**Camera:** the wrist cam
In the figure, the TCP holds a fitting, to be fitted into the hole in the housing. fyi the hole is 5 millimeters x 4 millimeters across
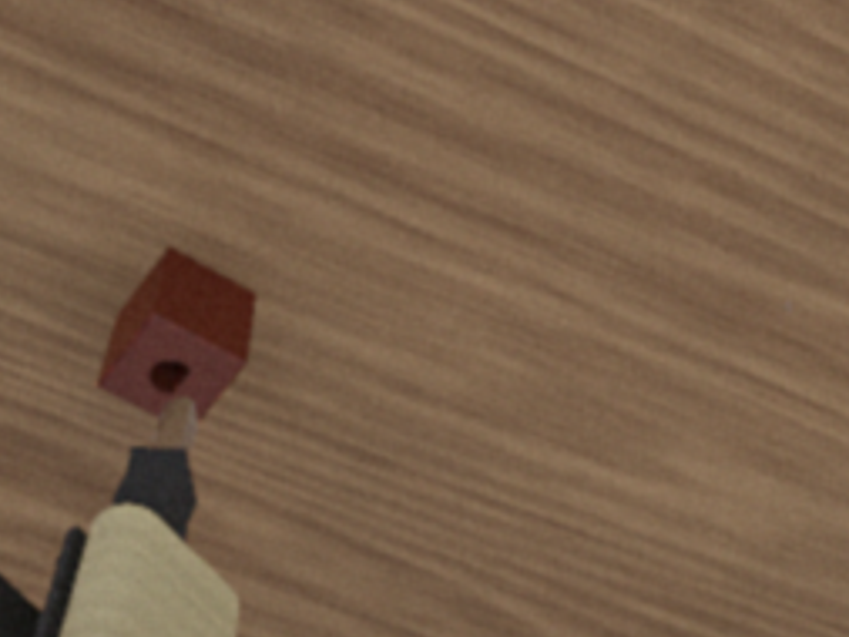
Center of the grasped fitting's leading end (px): (184, 412)
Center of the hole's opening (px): (171, 377)
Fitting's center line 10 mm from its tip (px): (159, 491)
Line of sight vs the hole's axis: 42°
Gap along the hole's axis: 10 mm
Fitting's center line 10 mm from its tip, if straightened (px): (170, 487)
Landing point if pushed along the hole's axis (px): (197, 344)

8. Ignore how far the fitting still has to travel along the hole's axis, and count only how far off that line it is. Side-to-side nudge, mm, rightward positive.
-2 mm

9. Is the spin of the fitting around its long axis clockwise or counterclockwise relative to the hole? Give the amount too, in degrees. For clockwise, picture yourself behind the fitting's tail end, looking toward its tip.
Counterclockwise, 40°

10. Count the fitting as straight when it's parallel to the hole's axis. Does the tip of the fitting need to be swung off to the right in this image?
No.

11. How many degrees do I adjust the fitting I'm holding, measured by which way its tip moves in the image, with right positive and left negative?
-5°

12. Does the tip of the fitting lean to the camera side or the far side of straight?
It leans to the camera side, by 5°.

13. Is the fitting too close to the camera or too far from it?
Too close

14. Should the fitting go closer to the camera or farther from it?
Farther
